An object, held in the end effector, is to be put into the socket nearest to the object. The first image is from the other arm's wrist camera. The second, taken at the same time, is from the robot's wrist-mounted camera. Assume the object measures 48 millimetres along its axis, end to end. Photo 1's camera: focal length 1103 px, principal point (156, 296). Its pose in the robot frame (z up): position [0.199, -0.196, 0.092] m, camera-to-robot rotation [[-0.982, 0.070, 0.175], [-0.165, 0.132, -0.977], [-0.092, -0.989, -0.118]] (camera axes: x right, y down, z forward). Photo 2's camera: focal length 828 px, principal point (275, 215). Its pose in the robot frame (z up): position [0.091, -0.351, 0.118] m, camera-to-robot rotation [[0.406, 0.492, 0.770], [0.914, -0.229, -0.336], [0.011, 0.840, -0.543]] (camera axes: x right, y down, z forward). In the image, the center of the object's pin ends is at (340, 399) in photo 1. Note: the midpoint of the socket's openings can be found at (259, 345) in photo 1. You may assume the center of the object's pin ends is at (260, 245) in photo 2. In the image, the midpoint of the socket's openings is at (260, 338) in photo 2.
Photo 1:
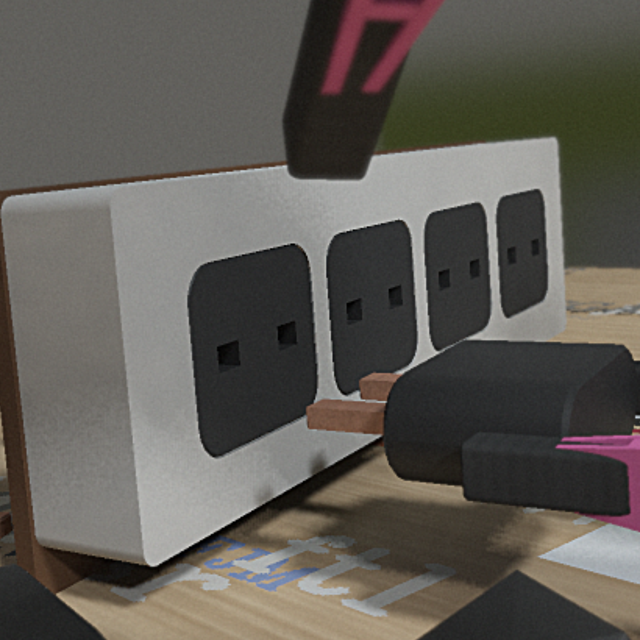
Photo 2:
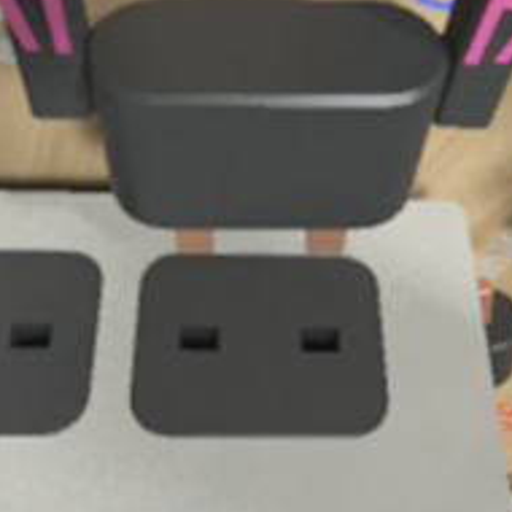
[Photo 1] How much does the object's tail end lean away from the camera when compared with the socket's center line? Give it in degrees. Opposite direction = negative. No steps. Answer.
+1.2
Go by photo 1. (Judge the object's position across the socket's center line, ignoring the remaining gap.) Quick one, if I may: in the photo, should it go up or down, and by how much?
Up, 9.6 mm
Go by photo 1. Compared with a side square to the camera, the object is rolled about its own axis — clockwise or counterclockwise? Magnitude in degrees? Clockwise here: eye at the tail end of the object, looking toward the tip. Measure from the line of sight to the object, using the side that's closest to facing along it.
counterclockwise, 15.3 degrees
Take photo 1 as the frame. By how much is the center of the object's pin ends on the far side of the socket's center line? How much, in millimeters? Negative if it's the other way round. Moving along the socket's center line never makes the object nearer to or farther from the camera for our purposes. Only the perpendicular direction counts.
+2.8
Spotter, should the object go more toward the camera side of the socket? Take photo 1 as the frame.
Yes
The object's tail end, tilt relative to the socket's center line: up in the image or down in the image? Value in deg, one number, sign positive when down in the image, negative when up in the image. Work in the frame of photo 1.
+0.4
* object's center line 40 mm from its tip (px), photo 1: (557, 413)
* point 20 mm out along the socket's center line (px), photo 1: (351, 348)
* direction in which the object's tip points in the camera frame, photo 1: [-0.81, -0.01, 0.59]
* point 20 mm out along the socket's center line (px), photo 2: (264, 287)
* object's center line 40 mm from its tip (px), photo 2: (266, 87)
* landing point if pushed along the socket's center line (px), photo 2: (256, 290)
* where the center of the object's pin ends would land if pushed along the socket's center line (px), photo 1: (264, 394)
